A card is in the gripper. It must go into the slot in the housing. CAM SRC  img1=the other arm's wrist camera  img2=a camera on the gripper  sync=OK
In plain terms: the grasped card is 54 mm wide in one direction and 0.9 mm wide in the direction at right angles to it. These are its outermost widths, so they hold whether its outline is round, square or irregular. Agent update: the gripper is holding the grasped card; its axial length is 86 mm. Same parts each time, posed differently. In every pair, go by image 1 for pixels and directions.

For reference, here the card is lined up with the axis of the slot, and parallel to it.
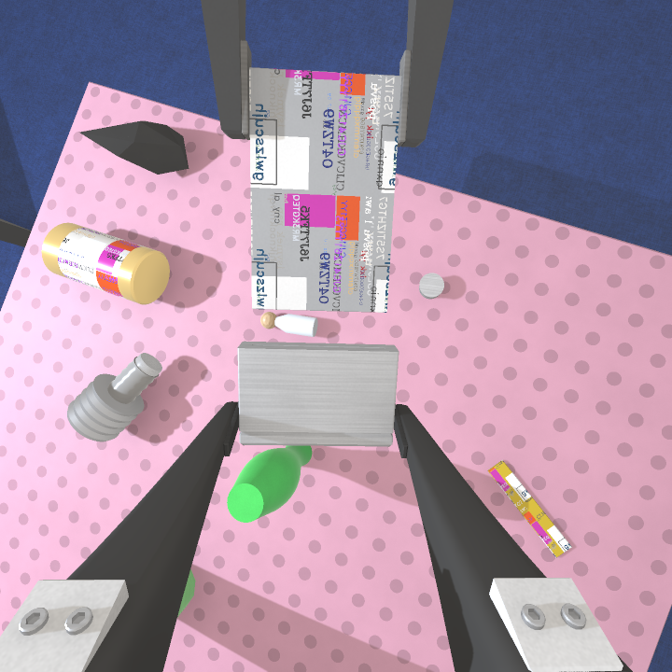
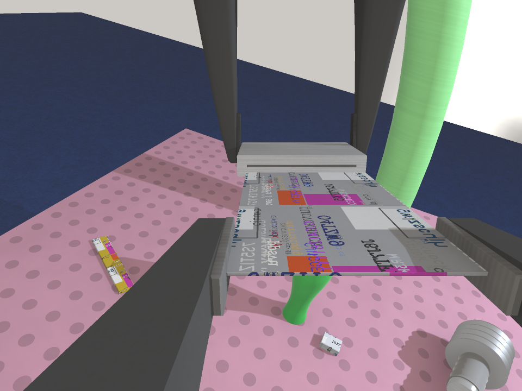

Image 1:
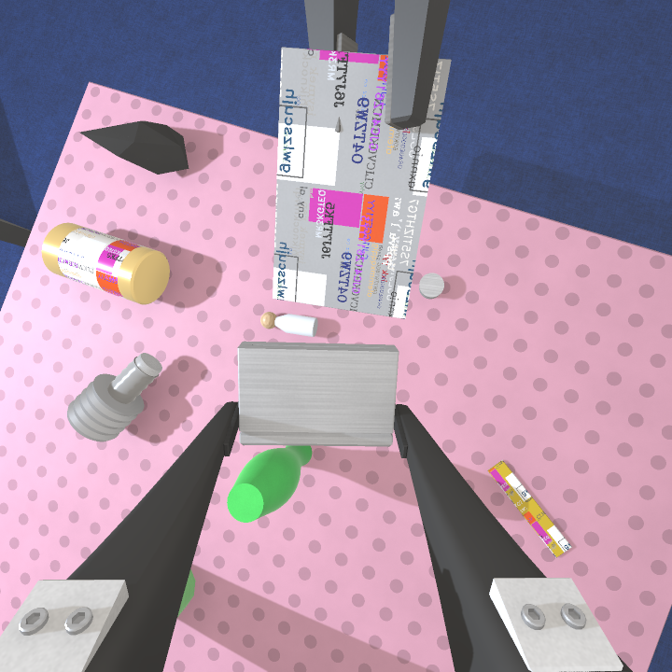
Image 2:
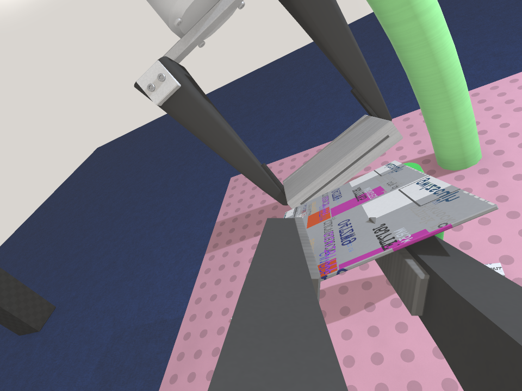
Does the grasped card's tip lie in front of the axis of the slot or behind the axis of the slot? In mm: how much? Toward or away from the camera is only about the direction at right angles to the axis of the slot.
0.5 mm in front
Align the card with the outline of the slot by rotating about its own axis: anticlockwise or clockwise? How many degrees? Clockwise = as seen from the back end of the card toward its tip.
12° anticlockwise
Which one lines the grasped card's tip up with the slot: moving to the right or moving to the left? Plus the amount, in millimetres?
7.0 mm left
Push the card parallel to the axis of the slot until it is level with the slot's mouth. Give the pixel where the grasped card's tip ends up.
(336, 347)

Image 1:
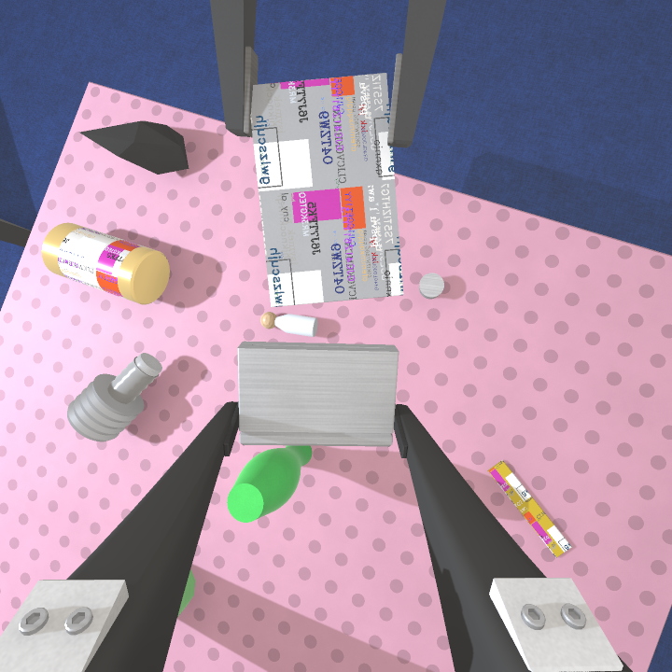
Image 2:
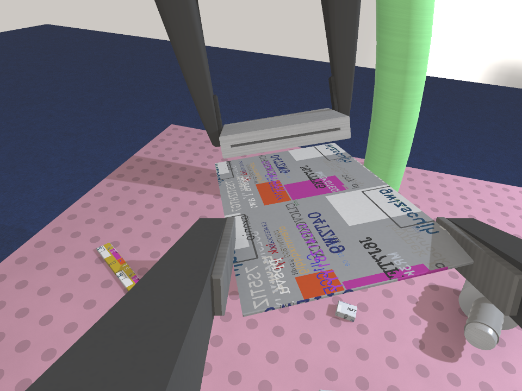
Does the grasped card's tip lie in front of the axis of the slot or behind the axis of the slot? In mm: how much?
2.8 mm behind
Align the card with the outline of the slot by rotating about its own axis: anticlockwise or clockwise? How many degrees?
2° anticlockwise
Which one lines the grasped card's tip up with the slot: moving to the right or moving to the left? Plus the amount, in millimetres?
6.9 mm left
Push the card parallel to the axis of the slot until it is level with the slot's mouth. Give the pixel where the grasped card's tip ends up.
(335, 345)

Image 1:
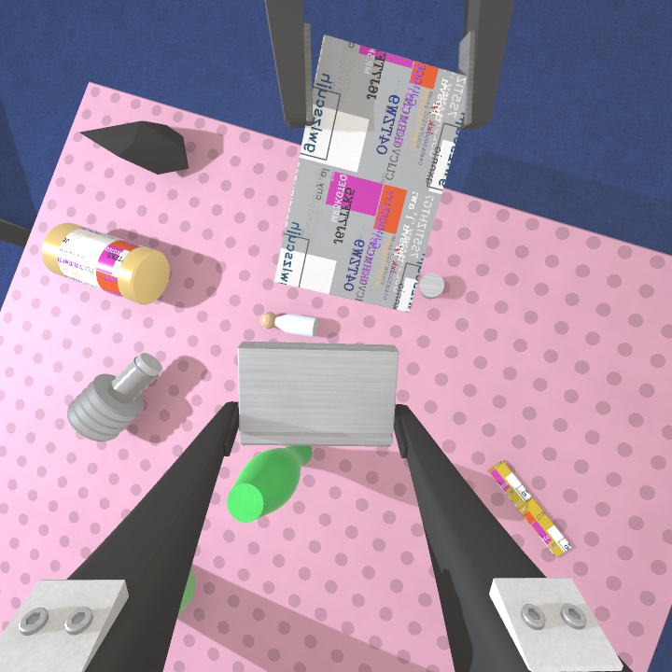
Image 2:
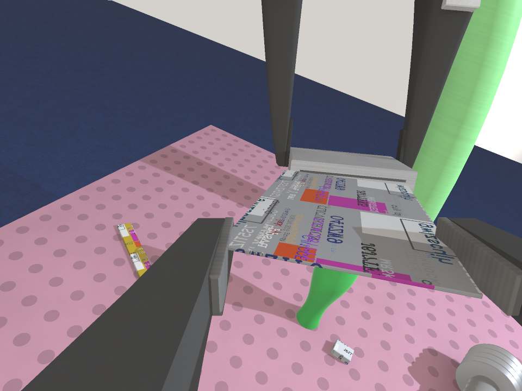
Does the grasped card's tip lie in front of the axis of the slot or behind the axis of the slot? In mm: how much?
3.1 mm in front
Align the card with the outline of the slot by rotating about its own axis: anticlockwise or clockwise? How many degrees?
0°
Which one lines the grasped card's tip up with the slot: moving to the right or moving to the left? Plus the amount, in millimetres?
8.7 mm left
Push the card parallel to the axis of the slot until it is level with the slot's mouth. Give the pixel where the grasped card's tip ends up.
(340, 349)

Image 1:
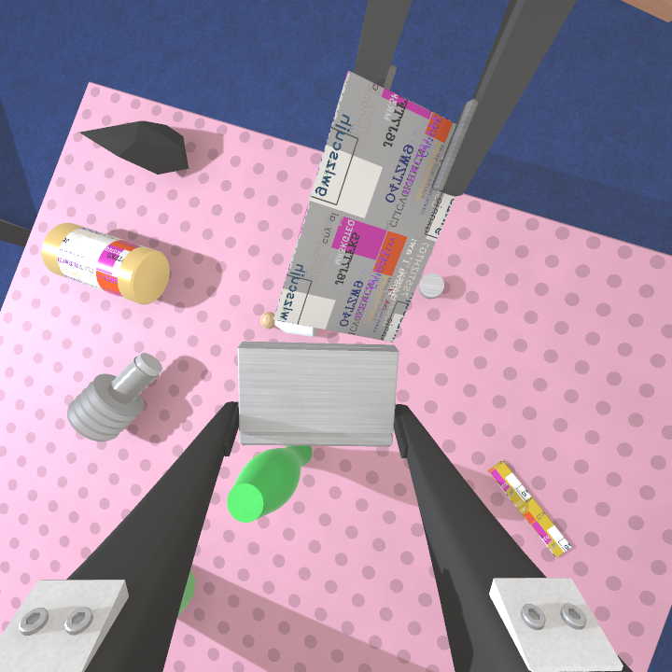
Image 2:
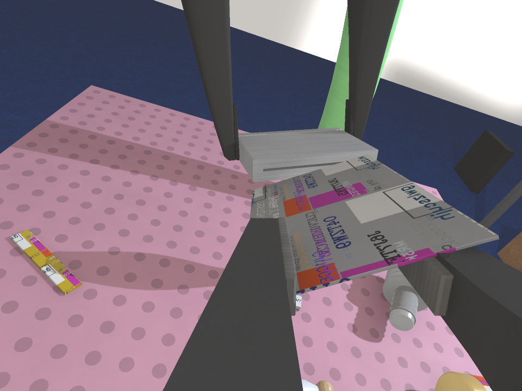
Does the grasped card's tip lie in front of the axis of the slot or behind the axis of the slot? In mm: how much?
1.0 mm behind
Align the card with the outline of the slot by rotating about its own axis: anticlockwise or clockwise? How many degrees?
18° clockwise
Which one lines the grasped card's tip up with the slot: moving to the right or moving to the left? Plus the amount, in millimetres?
7.2 mm left
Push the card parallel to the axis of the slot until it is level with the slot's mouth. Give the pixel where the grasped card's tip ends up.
(336, 346)
